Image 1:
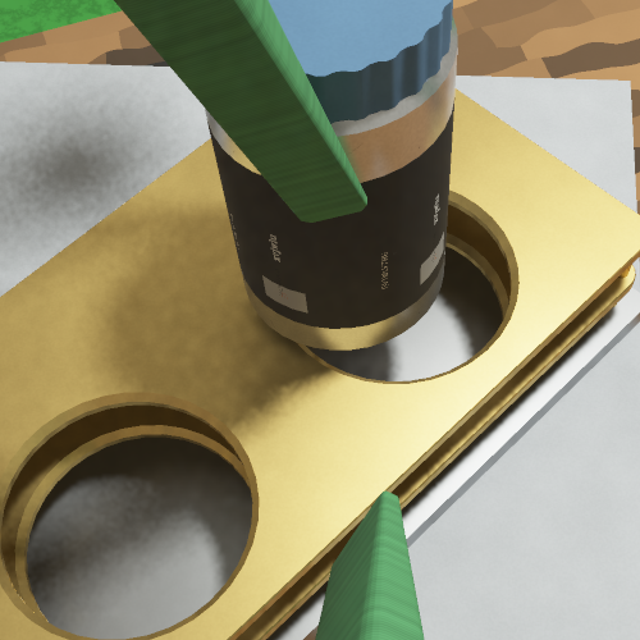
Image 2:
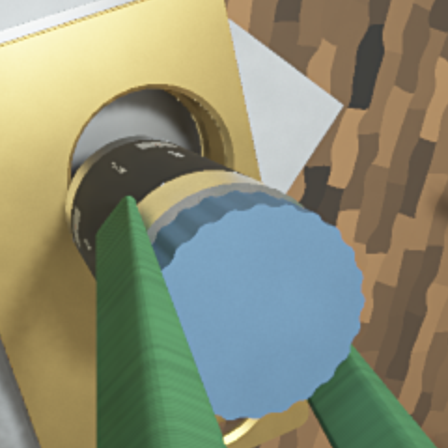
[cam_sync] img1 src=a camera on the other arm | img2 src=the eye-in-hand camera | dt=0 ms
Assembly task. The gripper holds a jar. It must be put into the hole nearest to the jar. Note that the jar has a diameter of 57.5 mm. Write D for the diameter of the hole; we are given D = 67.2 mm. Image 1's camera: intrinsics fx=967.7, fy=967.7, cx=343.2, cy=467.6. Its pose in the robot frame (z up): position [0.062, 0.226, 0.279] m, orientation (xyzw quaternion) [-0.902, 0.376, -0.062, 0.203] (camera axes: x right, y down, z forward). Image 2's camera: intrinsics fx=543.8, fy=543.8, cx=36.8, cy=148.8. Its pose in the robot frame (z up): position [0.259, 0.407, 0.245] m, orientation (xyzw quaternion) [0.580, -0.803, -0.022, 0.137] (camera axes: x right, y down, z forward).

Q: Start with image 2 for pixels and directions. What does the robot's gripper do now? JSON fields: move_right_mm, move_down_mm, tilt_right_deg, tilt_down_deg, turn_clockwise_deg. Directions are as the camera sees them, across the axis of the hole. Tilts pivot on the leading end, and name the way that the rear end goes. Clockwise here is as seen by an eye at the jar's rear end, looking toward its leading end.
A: {"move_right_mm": 7.7, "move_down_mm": -12.7, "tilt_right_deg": 3, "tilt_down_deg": 1, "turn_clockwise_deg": 0}

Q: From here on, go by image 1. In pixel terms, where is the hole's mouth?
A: (395, 276)

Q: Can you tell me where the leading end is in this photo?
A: (343, 271)

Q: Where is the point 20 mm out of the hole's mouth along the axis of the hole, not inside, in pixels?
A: (395, 232)

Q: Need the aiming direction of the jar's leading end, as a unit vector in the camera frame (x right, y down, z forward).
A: [0.05, 0.46, 0.88]

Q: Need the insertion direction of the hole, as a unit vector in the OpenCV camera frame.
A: [0.04, 0.41, 0.91]

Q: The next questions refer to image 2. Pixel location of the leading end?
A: (135, 205)

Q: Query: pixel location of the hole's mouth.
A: (153, 172)

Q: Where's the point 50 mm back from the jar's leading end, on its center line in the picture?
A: (186, 251)

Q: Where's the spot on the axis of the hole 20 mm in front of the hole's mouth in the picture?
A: (175, 185)

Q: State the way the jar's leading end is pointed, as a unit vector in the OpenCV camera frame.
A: [-0.14, -0.18, 0.97]

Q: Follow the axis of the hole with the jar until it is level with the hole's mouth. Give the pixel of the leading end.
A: (133, 204)

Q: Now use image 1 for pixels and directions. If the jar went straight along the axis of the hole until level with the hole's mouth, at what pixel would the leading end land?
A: (344, 275)

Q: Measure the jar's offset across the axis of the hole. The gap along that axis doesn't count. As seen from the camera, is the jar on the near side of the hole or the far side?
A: far

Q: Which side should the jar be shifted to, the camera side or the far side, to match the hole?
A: The camera side, 1.1 mm.
